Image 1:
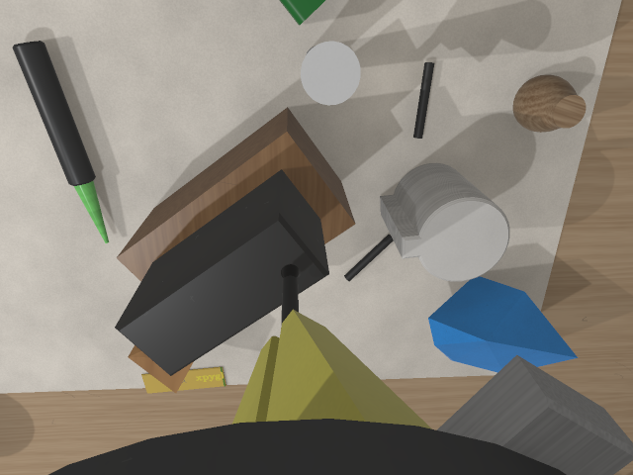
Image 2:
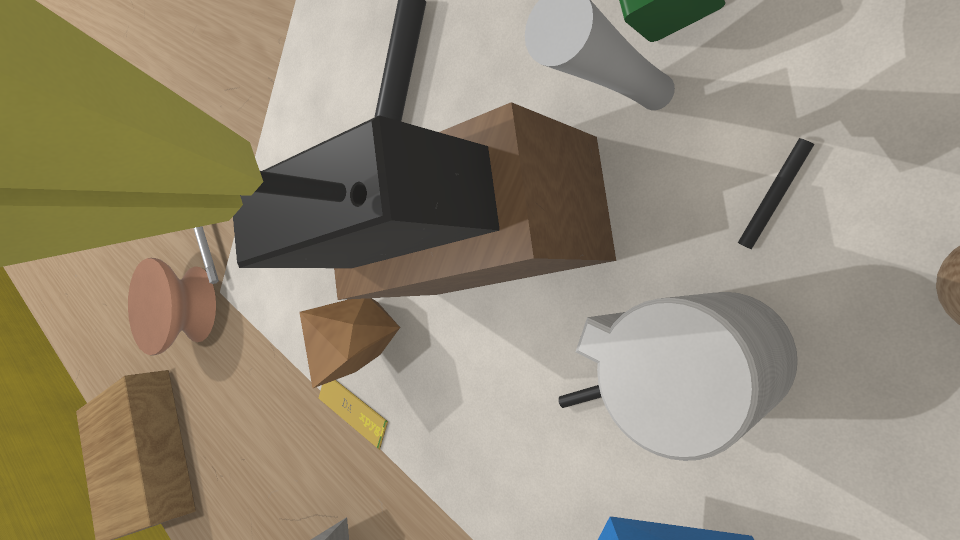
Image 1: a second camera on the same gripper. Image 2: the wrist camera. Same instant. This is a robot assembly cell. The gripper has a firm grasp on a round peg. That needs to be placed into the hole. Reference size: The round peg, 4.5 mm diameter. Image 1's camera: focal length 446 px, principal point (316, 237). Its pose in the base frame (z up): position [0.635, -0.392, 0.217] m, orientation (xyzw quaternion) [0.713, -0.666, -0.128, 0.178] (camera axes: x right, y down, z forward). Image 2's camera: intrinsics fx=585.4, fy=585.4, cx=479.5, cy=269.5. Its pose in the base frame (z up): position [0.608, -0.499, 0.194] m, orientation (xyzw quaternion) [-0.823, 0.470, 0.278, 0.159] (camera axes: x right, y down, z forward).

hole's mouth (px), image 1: (290, 272)
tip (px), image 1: (290, 282)
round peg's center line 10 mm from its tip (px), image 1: (290, 301)
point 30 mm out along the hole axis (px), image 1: (291, 334)
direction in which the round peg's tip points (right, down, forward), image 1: [-0.05, -0.42, 0.90]
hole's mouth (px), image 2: (358, 194)
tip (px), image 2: (339, 192)
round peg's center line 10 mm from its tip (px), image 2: (303, 187)
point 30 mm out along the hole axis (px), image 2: (242, 178)
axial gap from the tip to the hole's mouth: 5.3 mm
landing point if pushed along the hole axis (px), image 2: (357, 194)
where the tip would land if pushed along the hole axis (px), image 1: (290, 273)

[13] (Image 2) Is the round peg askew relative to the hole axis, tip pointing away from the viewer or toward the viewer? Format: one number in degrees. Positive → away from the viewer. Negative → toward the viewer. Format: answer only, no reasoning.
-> 0

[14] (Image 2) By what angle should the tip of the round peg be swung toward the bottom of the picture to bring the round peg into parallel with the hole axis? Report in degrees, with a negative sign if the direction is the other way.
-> 0
